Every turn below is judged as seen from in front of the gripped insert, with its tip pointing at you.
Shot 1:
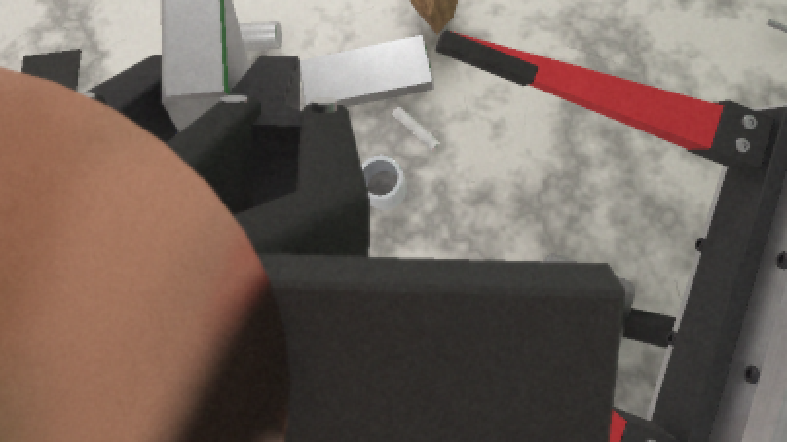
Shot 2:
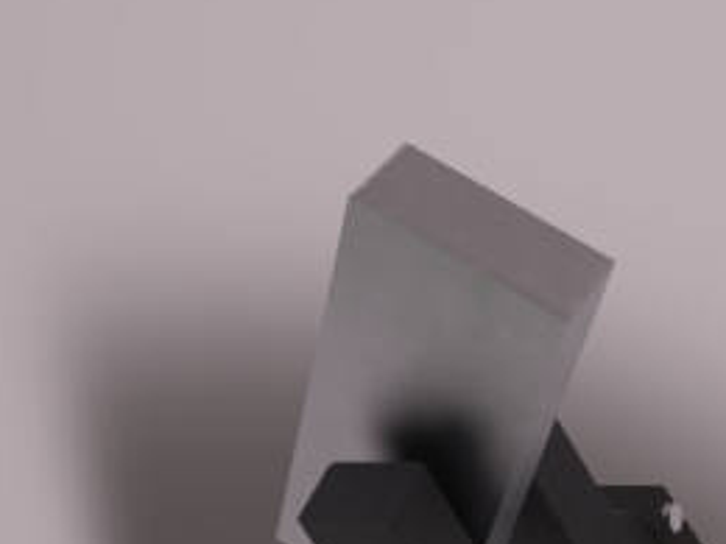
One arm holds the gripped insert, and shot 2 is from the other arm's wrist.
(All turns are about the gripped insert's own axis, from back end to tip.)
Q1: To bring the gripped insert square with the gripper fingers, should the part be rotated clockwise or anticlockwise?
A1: Anticlockwise
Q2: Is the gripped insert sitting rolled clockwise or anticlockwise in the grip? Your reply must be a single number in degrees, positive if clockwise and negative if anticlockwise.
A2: 8
